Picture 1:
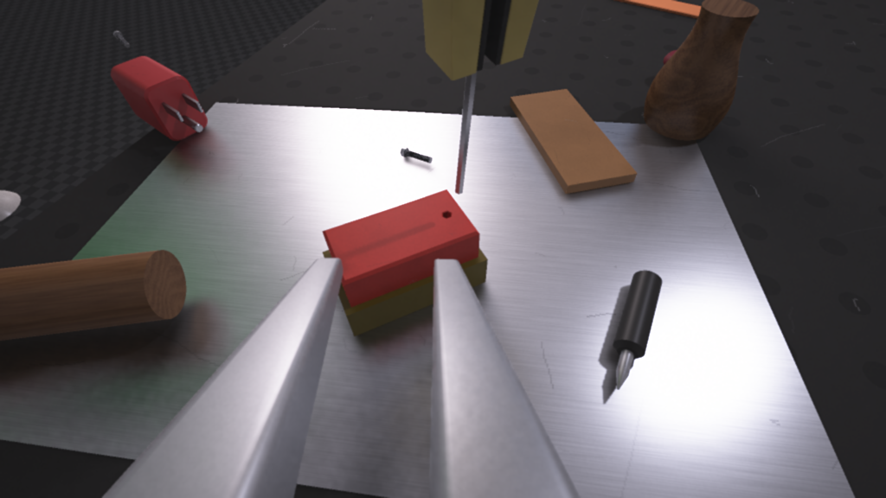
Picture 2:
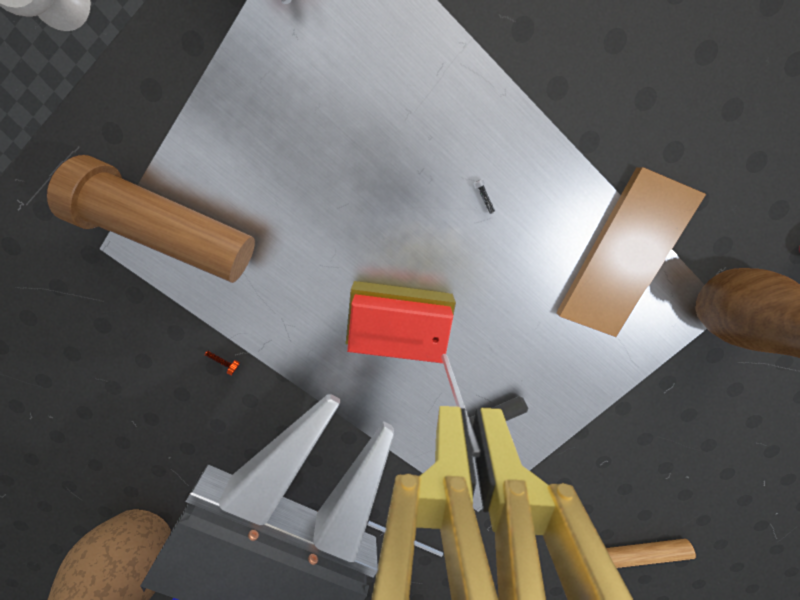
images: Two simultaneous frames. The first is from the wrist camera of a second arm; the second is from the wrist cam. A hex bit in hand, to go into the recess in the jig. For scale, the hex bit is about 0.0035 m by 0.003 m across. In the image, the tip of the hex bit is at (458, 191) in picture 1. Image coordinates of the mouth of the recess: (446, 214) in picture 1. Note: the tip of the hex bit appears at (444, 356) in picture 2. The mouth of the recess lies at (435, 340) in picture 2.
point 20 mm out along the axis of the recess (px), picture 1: (445, 176)
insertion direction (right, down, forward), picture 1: [0.02, 0.65, 0.76]
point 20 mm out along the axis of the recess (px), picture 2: (438, 357)
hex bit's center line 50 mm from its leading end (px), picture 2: (464, 418)
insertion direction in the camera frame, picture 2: [0.01, -0.34, 0.94]
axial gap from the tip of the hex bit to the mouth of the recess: 13 mm
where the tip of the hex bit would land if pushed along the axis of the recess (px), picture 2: (441, 345)
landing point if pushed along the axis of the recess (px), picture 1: (458, 215)
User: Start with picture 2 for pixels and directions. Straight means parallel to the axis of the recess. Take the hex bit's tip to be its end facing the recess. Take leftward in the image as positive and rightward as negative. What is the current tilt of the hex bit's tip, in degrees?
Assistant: 3°
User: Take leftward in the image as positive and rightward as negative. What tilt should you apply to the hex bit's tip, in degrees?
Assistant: -3°
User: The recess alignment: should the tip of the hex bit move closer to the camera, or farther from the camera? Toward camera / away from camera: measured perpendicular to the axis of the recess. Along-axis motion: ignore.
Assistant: closer
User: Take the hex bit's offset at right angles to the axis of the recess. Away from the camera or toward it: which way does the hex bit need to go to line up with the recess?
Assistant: toward
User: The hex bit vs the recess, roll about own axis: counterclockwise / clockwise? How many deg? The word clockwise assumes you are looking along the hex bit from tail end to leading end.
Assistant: Can't tell exactly from this view: probably between 3 deg clockwise and 30 deg counterclockwise. A closer look or another angle would help.
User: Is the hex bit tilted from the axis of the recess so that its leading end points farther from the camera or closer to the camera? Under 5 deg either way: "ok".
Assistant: ok
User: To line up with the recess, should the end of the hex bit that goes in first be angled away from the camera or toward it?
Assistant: away
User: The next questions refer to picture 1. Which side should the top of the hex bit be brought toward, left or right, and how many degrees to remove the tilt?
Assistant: Left, 4°
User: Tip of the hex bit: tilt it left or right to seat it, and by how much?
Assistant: Right by 4°
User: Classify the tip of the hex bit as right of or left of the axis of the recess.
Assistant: right
